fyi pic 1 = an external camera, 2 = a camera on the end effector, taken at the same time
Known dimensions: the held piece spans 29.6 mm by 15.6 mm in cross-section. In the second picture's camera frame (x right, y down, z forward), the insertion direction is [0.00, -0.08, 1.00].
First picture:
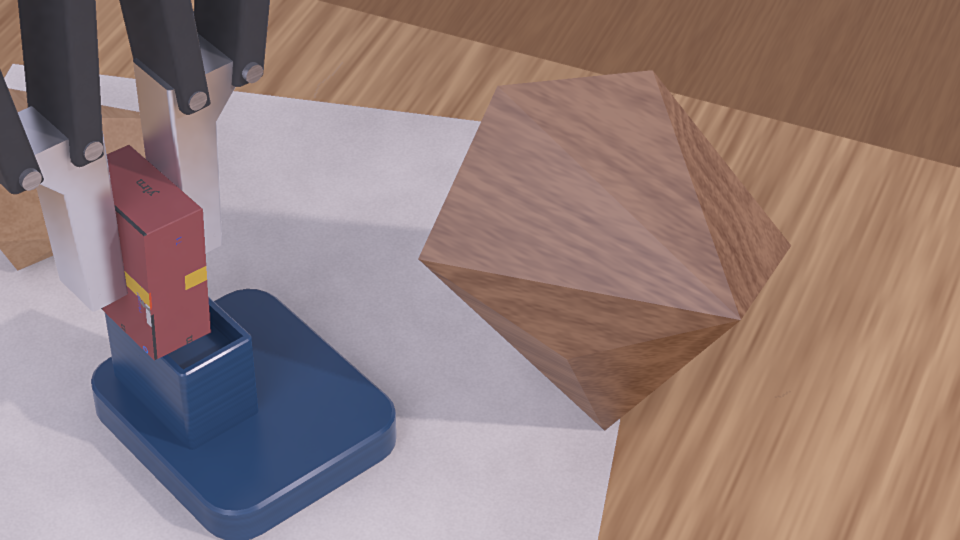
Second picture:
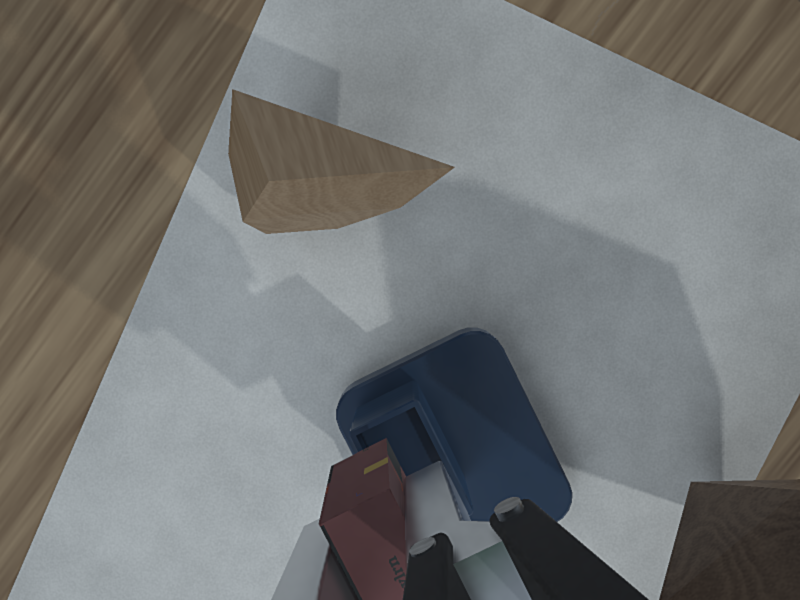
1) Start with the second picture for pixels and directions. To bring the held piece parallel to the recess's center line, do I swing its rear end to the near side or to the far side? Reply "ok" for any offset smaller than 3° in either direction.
ok
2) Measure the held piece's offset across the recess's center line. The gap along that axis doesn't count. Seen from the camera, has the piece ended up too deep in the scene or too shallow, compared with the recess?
Too deep
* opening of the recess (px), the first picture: x=176, y=317
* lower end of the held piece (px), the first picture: x=147, y=313
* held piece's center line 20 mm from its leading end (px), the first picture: x=141, y=248
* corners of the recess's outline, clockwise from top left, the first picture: x=109, y=299, x=169, y=268, x=243, y=336, x=183, y=369
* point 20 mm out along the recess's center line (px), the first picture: x=168, y=256
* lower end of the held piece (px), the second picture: x=384, y=502
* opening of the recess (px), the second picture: x=411, y=473
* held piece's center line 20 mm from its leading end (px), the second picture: x=386, y=535
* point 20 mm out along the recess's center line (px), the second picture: x=412, y=501
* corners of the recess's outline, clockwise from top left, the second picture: x=355, y=435, x=414, y=406, x=466, y=510, x=408, y=538
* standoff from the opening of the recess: 8 mm
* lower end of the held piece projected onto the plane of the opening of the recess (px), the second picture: x=385, y=491
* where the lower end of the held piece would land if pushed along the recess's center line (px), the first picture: x=150, y=336
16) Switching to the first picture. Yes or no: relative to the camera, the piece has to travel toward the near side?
No
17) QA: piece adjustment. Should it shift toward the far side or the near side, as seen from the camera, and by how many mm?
Far side, 5 mm
